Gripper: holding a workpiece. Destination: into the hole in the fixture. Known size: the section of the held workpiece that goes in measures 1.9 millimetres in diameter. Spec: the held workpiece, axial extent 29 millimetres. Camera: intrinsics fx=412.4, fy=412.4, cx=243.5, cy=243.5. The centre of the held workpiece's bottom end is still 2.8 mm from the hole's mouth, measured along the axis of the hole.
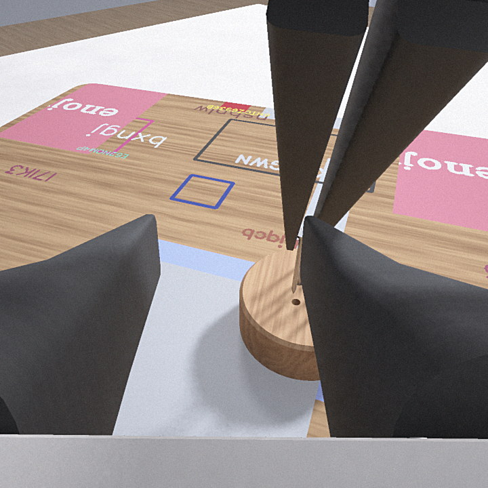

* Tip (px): [293, 293]
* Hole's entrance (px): [296, 302]
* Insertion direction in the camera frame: [0.00, 0.76, 0.65]
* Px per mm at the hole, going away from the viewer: 2.0
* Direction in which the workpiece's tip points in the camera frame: [-0.03, 0.75, 0.66]
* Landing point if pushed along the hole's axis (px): [292, 298]

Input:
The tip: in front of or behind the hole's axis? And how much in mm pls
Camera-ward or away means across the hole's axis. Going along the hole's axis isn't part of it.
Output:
Behind, 1.4 mm

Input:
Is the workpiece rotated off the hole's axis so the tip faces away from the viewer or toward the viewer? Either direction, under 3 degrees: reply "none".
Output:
none

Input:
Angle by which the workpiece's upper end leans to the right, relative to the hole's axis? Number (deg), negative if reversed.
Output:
1.4
